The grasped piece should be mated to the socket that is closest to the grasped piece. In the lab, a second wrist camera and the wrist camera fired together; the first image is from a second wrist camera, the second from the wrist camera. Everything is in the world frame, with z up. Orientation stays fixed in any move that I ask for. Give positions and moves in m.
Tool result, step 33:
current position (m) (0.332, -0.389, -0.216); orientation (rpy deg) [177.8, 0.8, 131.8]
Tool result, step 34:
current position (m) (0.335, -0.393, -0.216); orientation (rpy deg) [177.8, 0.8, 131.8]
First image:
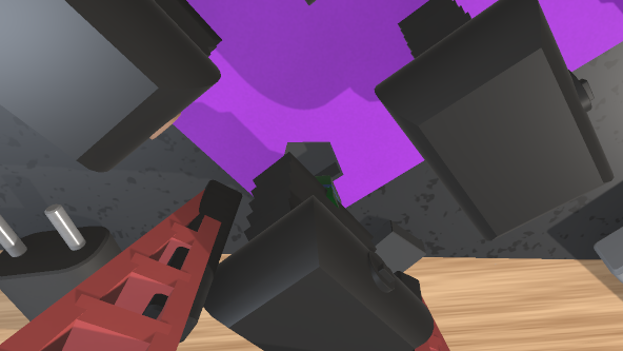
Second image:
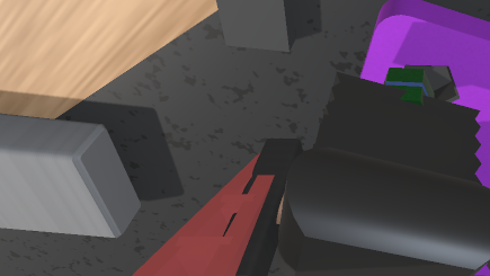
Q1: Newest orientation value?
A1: [177.8, 0.8, 131.8]

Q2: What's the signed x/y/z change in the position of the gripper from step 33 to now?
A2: (0.003, -0.004, 0.000)
